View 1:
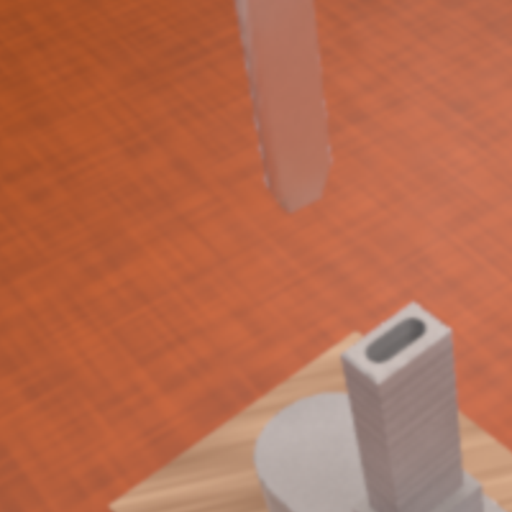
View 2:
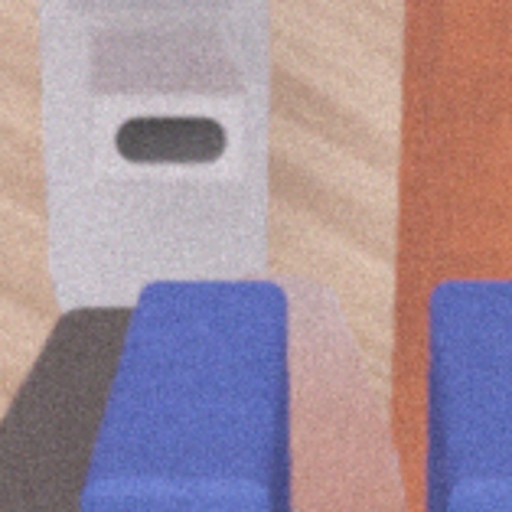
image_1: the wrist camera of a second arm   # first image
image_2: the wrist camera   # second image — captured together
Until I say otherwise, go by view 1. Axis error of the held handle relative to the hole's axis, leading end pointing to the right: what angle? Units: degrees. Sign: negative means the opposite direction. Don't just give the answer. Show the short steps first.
Leading end at (302, 201)
20 mm back along its center line: (281, 51)
If it were straight, that would be at (273, 51)
The difference has a component of 8.8 px to the right
At about 9.85 px/mm, that's 8.8 / 9.85 = 0.9 mm
Its back end leans asin(0.9 / 20) = 3° that way, so its leading end points to the left
Final answer: -3

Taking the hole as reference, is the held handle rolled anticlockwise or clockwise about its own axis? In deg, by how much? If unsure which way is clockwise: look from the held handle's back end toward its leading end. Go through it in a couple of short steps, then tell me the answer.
Across its leading end, its midline runs from (284, 210) to (320, 192)
Matched to the hole, that would run from (286, 211) to (319, 191)
So it's rolled about 6° clockwise
Final answer: clockwise, 6°
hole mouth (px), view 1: (395, 340)
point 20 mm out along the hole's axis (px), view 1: (380, 226)
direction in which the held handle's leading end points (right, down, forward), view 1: [0.00, 0.63, 0.78]
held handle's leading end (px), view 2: (276, 284)
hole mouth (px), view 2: (171, 140)
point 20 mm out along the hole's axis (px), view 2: (184, 196)
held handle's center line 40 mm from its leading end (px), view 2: (329, 472)
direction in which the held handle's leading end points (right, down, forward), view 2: [-0.11, -0.37, 0.92]
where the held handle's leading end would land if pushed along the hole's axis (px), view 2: (247, 203)
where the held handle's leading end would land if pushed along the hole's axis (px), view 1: (331, 345)

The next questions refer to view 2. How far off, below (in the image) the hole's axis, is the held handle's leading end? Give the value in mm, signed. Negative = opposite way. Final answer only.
5.6

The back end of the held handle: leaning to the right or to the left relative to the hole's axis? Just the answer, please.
left

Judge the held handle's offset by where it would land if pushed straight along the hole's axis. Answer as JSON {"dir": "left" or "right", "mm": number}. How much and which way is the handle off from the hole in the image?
{"dir": "right", "mm": 6.3}

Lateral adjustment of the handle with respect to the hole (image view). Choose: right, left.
Left
